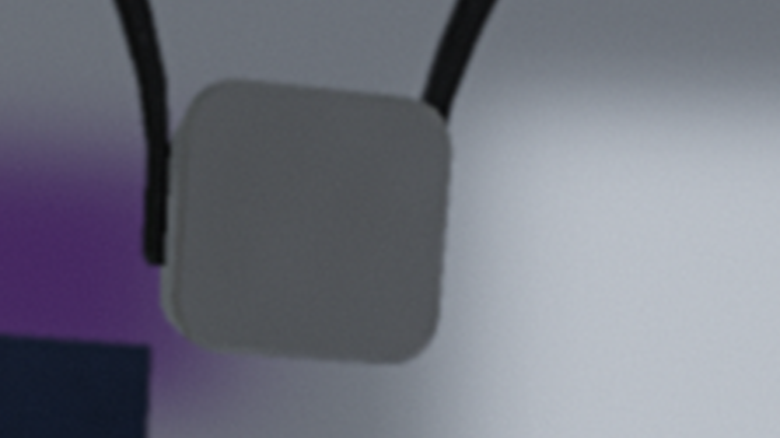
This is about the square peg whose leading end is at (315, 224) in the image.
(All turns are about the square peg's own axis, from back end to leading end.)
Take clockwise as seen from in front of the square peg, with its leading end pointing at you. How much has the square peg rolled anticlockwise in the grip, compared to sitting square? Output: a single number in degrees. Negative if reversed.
-1.0

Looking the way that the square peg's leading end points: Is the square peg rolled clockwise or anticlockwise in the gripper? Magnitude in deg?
anticlockwise, 1.0°

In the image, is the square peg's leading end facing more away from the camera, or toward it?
toward
